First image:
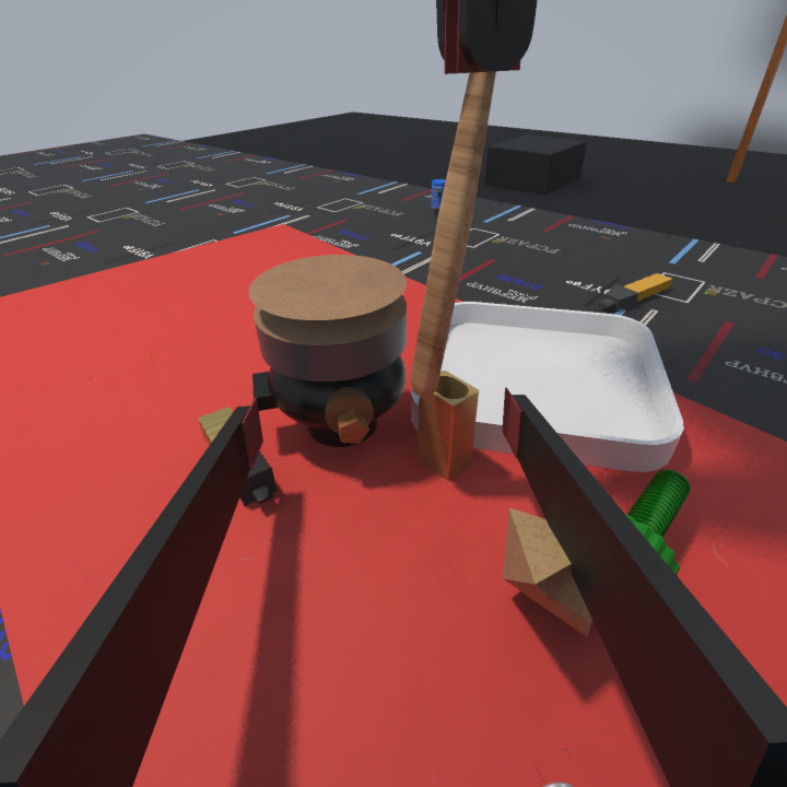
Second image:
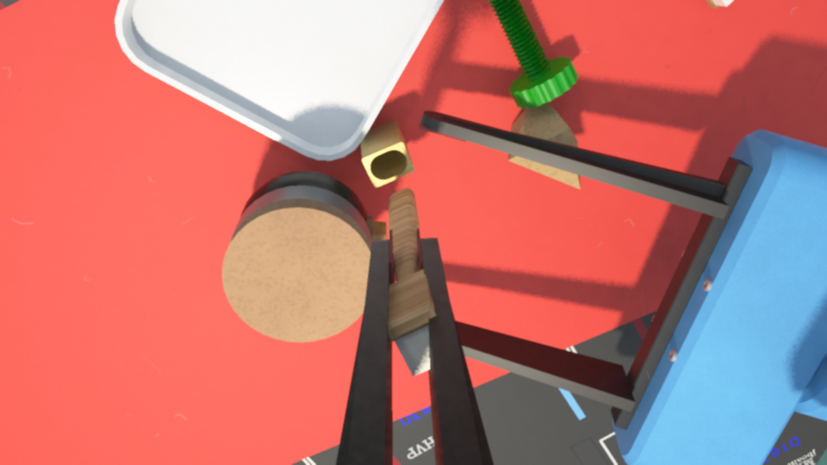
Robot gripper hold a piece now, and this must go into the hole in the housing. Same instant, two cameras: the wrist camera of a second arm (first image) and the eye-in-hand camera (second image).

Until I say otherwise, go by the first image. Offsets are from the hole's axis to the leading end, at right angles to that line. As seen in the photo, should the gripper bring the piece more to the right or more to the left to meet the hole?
It should bring it more to the right.
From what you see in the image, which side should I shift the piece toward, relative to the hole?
The right
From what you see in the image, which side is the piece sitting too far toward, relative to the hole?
The left
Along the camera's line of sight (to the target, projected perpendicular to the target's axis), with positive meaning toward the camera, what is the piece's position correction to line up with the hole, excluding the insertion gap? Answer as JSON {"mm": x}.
{"mm": -9.6}
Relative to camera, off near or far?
Near
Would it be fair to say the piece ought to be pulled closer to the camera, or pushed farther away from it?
pushed
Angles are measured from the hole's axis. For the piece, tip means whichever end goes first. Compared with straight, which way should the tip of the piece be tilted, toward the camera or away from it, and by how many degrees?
Away from the camera, 7.8°
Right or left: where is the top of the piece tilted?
right
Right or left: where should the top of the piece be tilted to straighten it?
left
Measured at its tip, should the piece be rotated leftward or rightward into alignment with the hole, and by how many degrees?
Rightward, 8.0°
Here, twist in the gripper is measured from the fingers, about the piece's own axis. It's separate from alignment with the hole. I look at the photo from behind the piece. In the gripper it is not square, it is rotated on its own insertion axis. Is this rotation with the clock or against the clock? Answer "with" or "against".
against
